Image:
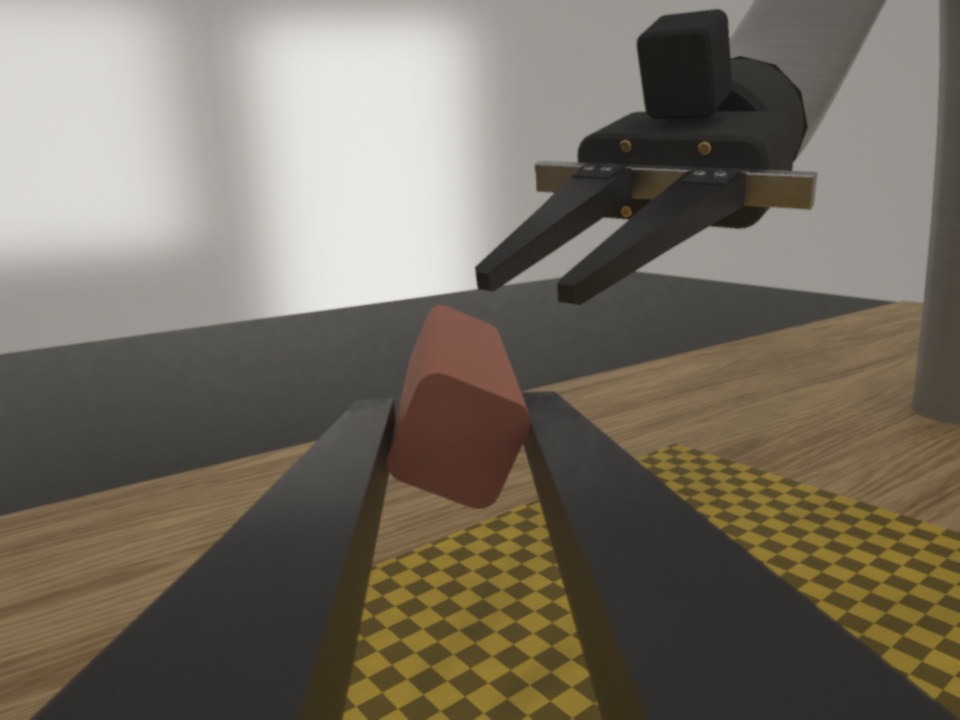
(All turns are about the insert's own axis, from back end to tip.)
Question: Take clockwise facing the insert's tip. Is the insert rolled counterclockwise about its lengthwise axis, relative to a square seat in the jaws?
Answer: yes
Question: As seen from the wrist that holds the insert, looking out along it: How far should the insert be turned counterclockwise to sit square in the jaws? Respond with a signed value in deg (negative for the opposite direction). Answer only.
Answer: 25
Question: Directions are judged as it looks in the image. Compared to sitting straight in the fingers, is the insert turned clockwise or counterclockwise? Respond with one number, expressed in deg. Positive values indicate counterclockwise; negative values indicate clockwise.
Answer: -25
